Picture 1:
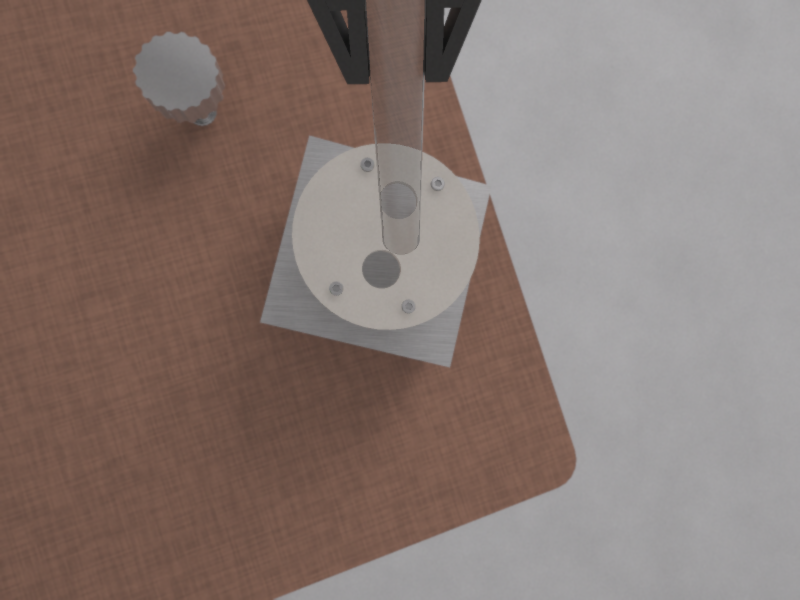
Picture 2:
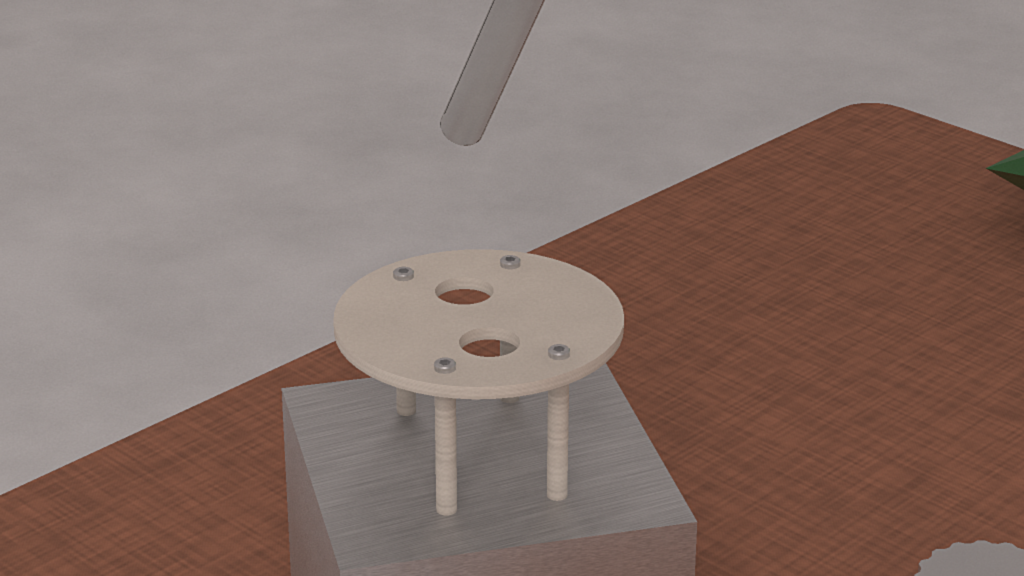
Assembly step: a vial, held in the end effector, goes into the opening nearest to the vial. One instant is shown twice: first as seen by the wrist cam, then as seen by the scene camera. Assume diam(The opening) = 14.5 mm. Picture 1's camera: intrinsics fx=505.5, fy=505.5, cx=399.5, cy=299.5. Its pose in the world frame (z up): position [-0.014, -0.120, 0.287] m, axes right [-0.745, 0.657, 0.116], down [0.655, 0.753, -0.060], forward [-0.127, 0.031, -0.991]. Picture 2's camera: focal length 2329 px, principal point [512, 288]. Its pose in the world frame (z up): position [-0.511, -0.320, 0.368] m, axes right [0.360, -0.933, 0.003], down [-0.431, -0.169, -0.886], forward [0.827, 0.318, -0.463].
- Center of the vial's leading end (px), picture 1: [401, 240]
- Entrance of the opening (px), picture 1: [381, 269]
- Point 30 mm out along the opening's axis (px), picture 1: [389, 257]
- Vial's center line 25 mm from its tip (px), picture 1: [399, 178]
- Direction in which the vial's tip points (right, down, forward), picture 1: [0.02, 0.50, 0.86]
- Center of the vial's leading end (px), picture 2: [460, 130]
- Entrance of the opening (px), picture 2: [464, 290]
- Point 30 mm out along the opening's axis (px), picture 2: [463, 180]
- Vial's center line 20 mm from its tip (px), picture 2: [486, 72]
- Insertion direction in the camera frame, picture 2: [0.00, 0.89, 0.46]
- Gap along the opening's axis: 44.4 mm
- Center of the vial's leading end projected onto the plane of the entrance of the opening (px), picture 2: [461, 297]
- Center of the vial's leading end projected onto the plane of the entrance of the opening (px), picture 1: [387, 261]
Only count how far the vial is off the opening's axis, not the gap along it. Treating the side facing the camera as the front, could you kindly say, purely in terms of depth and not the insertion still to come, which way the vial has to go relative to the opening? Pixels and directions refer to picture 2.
Toward the back
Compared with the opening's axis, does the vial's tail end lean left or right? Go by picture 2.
Right
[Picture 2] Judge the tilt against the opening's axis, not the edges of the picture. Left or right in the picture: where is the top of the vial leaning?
Right
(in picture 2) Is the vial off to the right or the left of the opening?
It's off to the left.
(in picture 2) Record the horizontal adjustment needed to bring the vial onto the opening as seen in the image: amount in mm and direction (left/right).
0.6 mm right
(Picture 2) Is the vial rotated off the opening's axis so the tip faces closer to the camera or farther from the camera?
Farther
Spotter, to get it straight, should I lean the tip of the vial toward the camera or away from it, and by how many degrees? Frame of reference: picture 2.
Toward the camera, 22°
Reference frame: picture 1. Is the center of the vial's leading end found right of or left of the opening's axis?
Right
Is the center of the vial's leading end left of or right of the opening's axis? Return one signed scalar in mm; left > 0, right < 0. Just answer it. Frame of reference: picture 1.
-2.0
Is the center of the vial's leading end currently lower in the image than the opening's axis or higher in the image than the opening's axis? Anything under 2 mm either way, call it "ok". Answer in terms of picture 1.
Higher
